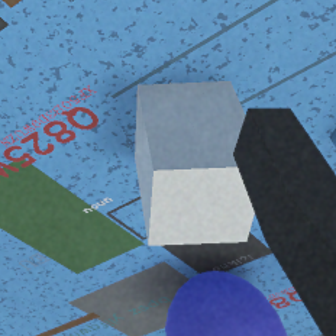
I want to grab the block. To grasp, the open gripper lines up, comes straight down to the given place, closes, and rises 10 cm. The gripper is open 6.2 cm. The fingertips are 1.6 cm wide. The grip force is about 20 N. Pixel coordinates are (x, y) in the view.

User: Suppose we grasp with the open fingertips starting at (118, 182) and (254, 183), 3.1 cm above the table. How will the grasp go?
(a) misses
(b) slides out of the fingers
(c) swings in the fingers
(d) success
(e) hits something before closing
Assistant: d
